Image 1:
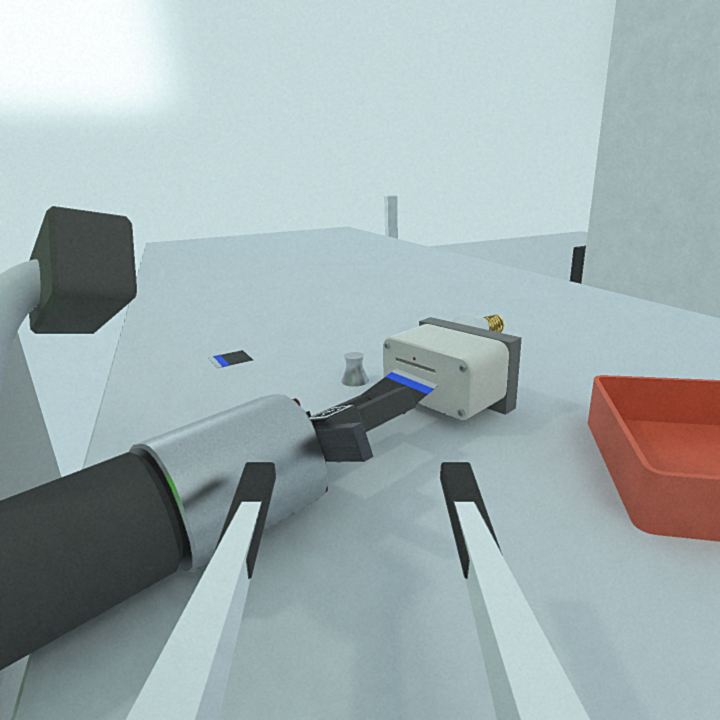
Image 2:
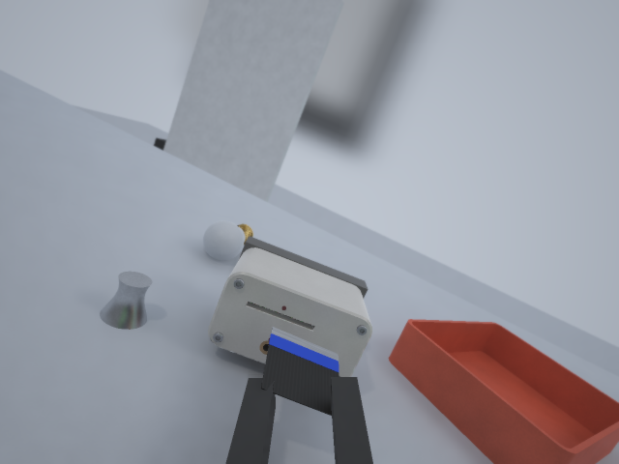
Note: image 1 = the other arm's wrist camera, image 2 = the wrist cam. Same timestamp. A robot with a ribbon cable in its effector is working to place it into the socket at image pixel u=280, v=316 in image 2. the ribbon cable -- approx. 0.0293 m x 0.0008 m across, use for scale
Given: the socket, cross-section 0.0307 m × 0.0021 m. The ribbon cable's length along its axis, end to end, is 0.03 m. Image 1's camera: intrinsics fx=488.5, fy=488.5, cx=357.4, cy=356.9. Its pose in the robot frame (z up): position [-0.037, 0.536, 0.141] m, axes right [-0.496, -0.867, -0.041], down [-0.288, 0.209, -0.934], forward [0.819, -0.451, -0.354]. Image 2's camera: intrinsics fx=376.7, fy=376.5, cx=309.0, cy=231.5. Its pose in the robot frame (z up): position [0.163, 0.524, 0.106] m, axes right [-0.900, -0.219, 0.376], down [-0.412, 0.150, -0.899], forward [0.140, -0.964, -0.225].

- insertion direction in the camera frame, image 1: [0.73, -0.27, 0.63]
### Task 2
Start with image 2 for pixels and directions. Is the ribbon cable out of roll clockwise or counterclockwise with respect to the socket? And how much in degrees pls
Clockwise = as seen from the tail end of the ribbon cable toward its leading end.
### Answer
clockwise, 5°
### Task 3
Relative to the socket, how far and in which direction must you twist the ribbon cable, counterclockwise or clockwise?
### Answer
Twist it 5° counterclockwise.
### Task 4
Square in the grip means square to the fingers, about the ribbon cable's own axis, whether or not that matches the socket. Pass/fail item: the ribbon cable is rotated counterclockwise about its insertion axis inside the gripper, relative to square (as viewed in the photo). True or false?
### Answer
False
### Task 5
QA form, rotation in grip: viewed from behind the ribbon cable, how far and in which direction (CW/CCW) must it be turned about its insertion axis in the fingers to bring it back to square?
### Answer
28° CCW
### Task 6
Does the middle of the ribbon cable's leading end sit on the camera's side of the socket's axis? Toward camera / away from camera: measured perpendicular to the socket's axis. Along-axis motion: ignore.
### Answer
no
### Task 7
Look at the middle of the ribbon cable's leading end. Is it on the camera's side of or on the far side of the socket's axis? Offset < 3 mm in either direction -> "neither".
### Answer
far side
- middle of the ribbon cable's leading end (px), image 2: (305, 341)
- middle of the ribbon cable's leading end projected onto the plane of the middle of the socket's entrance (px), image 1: (430, 370)
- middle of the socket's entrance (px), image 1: (414, 365)
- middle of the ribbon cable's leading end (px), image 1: (416, 377)
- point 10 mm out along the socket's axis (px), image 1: (403, 369)
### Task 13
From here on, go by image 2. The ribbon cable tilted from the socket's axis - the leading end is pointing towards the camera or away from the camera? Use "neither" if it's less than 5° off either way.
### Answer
towards
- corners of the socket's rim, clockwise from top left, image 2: (247, 301), (314, 326), (312, 330), (246, 305)
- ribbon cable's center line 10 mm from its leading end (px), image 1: (405, 385)
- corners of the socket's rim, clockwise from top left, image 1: (395, 357), (434, 370), (434, 373), (395, 360)
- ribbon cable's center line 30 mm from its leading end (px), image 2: (301, 403)
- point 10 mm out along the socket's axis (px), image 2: (278, 327)
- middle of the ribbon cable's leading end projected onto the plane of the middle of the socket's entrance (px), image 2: (305, 326)
